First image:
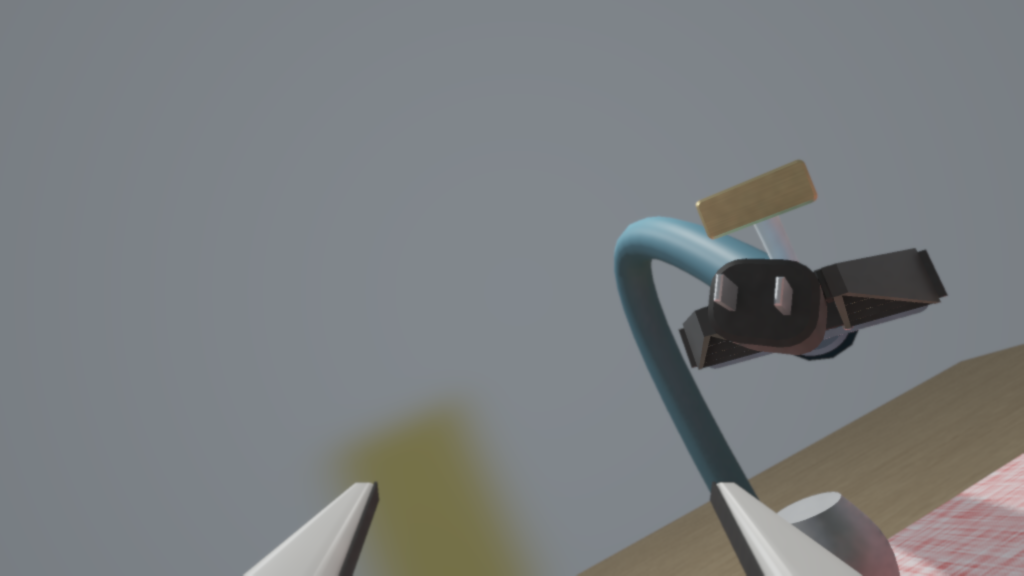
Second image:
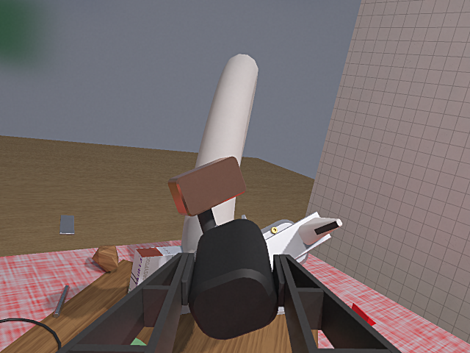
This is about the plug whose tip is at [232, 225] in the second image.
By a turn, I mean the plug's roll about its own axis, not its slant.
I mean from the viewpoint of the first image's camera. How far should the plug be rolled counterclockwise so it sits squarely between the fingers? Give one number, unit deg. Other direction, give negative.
23.8
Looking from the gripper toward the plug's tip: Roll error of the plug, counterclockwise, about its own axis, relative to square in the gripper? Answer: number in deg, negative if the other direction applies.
23.8
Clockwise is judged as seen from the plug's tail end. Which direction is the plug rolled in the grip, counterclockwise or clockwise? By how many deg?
Counterclockwise, 23.8°
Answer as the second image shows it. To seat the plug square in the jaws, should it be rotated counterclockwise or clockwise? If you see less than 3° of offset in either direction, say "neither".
Clockwise
